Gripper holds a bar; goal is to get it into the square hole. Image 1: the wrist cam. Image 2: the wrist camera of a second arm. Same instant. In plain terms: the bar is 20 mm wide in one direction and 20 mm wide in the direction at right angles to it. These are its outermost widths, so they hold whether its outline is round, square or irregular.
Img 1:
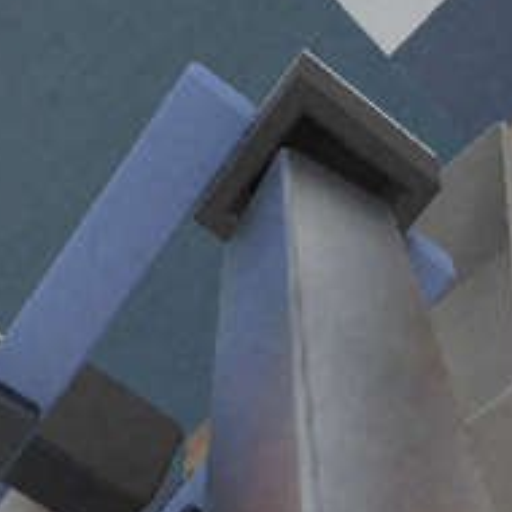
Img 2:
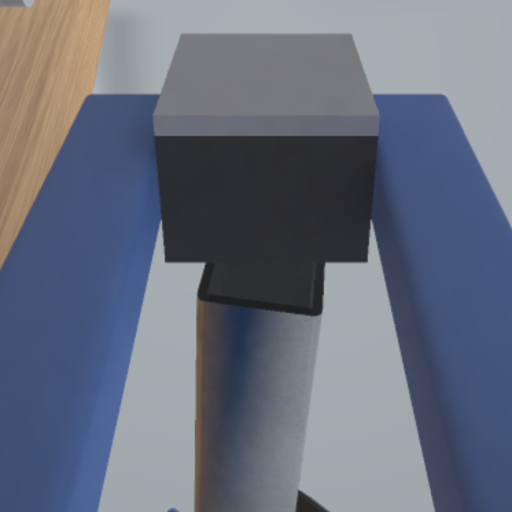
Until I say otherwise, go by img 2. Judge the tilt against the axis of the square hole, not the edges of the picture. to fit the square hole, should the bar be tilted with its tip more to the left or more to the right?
left

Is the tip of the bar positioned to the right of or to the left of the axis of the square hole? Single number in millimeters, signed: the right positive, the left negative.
-0.1

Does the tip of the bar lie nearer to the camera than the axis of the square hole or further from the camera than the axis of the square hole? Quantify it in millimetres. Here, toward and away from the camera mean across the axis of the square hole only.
Nearer, 1.8 mm

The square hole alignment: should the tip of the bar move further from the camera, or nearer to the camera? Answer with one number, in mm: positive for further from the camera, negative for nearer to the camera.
1.8

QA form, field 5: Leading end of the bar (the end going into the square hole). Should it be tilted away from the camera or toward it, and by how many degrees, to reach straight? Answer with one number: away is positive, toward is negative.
2.3°

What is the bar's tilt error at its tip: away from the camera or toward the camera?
The tip is off by 2.3° toward the camera.

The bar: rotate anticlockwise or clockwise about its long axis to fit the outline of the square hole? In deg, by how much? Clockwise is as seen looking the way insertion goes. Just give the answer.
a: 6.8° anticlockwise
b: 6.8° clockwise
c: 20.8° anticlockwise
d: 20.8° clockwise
b
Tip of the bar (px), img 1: [307, 232]
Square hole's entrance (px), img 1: [316, 203]
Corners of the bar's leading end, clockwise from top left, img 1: [283, 142], [396, 209], [330, 315], [220, 255]
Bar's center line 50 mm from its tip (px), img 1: [322, 354]
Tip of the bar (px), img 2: [265, 262]
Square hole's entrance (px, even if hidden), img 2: [266, 201]
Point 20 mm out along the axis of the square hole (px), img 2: [266, 294]
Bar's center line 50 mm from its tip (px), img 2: [251, 447]
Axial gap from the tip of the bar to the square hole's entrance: 11.2 mm
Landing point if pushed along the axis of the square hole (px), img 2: [265, 208]
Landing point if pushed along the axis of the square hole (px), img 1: [310, 212]
